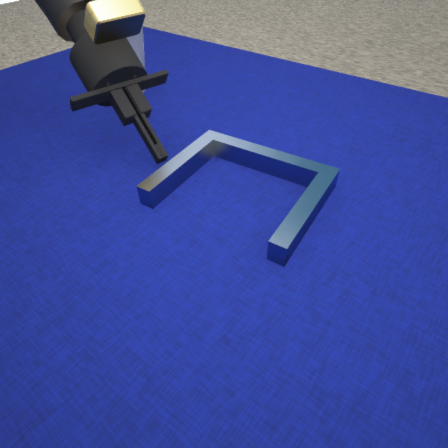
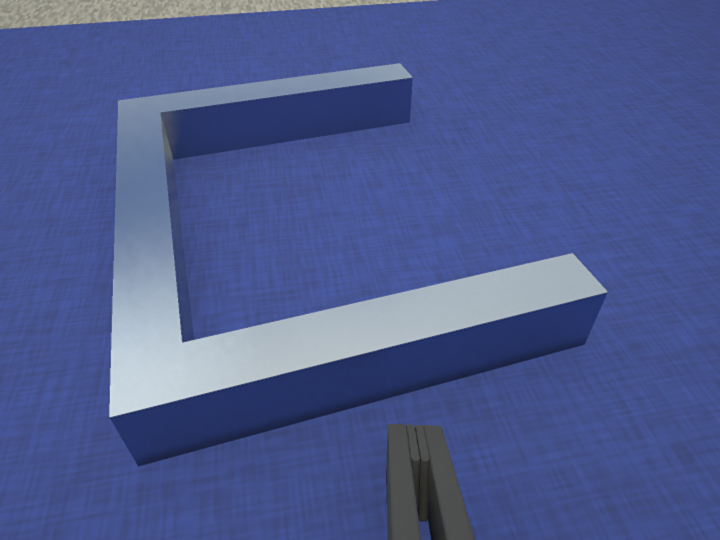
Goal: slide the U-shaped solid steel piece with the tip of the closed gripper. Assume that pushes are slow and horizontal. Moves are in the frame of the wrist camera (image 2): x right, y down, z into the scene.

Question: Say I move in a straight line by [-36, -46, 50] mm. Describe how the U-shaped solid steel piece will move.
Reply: It slides along with almost no turn.

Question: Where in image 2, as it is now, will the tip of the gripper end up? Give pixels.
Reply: [290, 264]

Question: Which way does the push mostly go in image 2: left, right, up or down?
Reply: up

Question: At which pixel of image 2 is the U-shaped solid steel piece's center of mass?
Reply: [259, 210]

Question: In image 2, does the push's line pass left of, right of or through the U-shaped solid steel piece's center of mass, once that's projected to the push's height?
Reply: Through it
